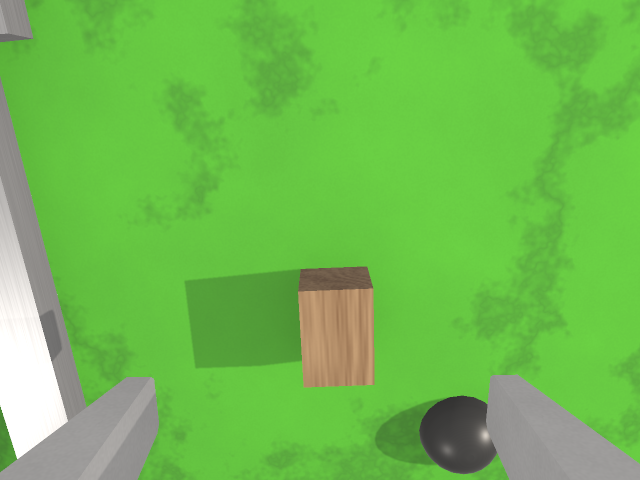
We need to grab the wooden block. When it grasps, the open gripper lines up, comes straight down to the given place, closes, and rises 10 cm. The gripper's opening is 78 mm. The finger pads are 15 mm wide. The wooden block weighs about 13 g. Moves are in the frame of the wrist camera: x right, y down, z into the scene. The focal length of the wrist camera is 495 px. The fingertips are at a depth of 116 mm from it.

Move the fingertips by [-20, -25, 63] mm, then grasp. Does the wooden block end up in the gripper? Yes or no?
No

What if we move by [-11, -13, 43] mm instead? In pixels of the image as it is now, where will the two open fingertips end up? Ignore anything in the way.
[167, 316] and [409, 314]

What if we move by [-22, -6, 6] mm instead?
[77, 370] and [392, 368]

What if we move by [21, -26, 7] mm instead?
[251, 285] and [563, 283]

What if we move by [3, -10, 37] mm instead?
[205, 331] and [457, 329]
